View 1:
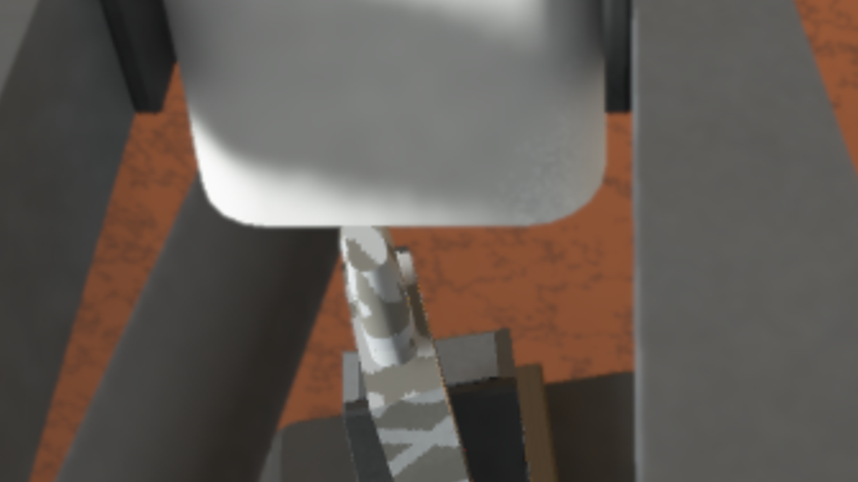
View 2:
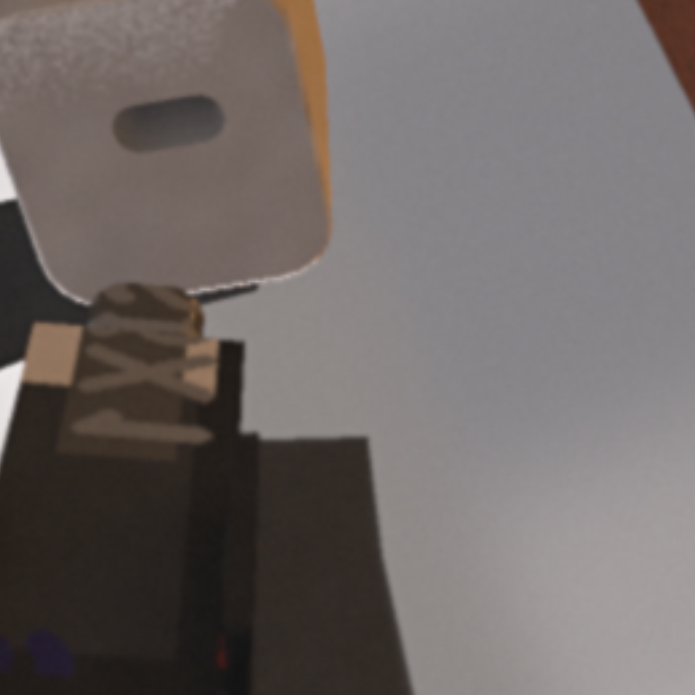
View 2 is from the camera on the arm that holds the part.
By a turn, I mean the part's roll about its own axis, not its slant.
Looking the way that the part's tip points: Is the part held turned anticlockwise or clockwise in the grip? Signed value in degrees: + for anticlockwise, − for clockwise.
-8

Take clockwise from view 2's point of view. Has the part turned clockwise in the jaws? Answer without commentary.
Yes

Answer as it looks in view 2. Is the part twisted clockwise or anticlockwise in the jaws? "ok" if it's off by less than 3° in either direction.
Clockwise

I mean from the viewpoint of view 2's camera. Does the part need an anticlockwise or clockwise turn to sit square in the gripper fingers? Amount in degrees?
Anticlockwise, 8°

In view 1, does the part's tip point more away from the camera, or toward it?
Toward
